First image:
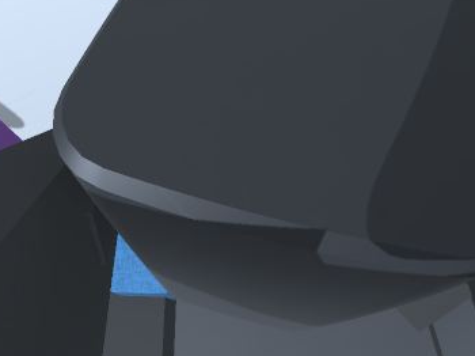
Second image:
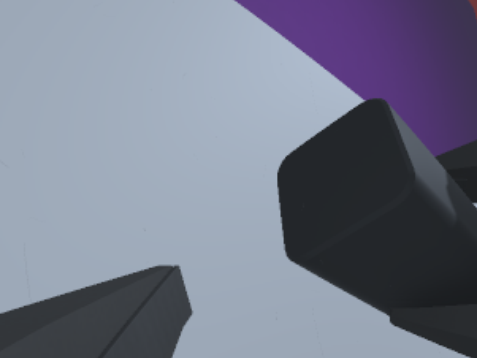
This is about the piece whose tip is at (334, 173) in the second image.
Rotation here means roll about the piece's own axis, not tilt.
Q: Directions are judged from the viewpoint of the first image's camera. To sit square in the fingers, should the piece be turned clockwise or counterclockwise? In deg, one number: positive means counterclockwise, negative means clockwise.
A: 19
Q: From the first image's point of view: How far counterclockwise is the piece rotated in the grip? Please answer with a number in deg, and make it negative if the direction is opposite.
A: -19
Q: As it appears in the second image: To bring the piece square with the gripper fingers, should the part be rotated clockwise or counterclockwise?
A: Clockwise
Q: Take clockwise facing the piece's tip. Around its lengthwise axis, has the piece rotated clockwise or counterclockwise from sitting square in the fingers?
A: Counterclockwise
